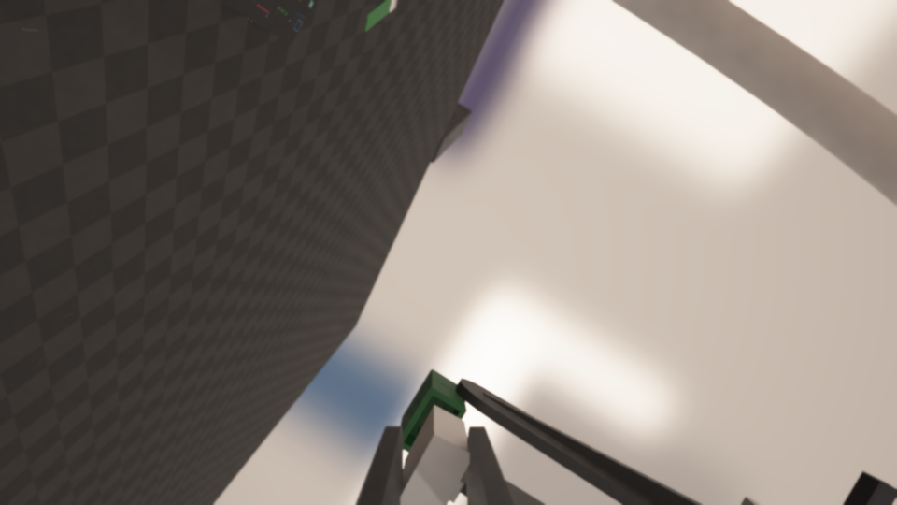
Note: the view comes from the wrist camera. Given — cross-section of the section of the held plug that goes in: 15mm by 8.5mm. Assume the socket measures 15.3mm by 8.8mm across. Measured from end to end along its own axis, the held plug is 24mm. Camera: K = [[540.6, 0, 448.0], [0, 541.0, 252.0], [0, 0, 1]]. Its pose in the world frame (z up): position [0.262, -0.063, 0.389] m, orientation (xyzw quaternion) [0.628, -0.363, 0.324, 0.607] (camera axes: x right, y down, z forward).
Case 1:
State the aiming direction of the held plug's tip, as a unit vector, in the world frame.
[-0.05, -1.00, -0.07]
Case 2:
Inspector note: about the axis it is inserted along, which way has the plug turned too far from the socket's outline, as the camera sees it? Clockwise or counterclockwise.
counterclockwise
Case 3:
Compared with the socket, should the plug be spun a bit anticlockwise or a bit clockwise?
clockwise
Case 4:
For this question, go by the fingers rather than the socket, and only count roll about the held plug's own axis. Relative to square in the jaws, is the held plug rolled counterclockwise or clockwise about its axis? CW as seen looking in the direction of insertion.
Clockwise
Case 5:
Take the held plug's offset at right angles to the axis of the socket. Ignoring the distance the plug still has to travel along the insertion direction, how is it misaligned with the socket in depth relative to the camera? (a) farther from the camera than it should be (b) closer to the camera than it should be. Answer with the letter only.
b
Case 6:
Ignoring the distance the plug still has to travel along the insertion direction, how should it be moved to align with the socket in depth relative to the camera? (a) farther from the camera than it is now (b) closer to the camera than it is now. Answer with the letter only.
a
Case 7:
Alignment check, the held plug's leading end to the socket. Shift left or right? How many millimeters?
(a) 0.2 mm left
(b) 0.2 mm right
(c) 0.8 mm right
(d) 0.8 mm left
d
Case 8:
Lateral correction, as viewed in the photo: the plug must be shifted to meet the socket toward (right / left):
Left
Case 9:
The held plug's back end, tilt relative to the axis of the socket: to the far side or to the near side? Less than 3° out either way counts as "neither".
neither
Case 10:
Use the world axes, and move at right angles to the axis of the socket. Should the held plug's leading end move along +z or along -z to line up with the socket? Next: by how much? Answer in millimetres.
+z, 0.4 mm
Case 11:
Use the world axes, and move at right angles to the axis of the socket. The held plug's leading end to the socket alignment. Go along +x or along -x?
-x
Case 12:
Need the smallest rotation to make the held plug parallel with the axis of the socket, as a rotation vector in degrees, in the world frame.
[0, 0, 0]
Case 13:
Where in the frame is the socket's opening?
(431, 427)
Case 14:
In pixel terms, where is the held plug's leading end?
(434, 439)
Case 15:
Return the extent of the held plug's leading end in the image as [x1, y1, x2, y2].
[404, 404, 464, 475]
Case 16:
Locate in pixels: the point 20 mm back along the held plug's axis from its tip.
(434, 473)
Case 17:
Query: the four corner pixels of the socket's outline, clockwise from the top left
(432, 394), (460, 411), (431, 459), (403, 442)
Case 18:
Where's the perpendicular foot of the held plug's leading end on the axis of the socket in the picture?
(431, 448)
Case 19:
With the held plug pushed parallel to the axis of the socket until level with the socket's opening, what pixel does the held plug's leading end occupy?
(435, 419)
